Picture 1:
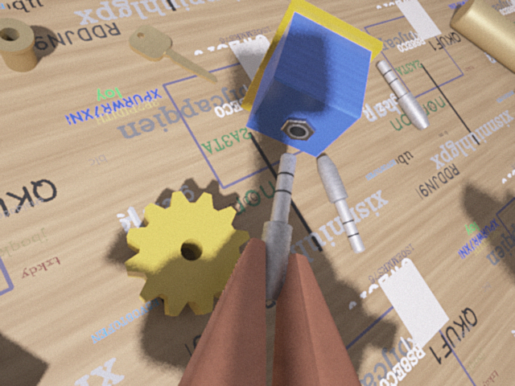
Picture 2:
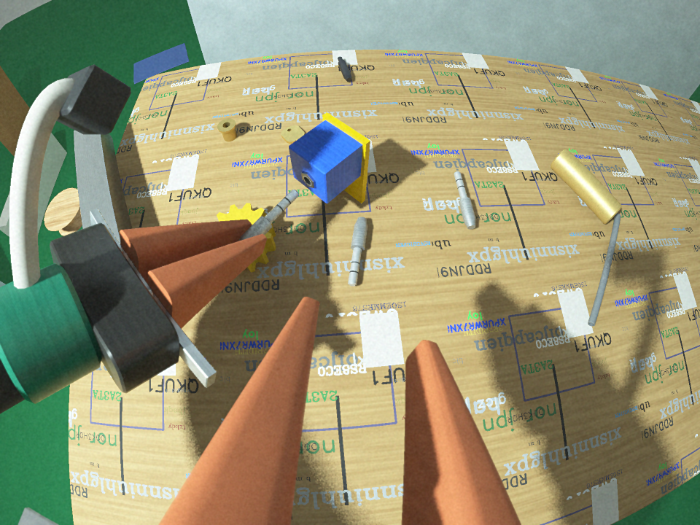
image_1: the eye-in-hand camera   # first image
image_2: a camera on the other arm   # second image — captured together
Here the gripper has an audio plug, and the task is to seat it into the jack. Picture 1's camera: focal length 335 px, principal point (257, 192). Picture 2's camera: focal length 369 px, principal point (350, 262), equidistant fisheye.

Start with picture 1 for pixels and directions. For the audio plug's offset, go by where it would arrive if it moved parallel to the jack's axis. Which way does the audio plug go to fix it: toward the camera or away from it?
Toward the camera, 2.5 mm.
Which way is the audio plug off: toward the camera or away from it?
Away from the camera, 2.5 mm.
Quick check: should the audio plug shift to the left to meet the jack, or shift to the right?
It should shift to the right.
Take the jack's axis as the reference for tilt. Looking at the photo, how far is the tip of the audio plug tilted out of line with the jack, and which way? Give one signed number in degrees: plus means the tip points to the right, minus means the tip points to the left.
-5.2°
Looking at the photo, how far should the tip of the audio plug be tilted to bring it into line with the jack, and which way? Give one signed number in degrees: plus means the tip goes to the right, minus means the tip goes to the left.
5.2°
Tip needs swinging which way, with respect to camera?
Away from the camera.
